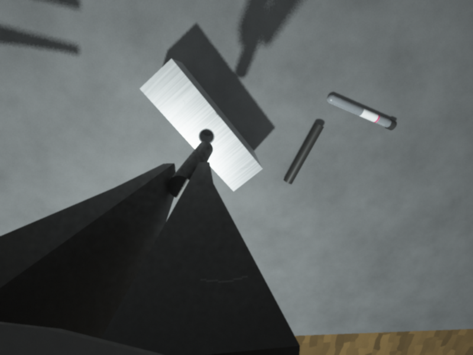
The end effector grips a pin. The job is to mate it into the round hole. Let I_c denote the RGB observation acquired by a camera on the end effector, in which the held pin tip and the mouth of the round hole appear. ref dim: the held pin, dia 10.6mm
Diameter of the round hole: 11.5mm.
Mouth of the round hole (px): (206, 136)
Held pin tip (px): (205, 149)
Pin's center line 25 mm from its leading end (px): (198, 159)
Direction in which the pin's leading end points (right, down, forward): [0.04, -0.35, 0.94]
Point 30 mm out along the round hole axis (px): (204, 145)
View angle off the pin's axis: 16°
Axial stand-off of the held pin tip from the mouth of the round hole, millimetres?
Can't tell exactly when looking along the axis: about 27 to 50 mm. A side view would help.
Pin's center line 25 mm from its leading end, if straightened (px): (203, 160)
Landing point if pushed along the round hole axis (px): (207, 136)
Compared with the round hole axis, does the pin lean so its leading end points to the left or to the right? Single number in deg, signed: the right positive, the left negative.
6
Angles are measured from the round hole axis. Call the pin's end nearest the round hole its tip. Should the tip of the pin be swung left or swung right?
It should be swung left.
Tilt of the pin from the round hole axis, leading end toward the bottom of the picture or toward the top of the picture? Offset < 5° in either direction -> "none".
none
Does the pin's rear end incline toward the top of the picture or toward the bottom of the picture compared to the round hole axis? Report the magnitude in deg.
1° up
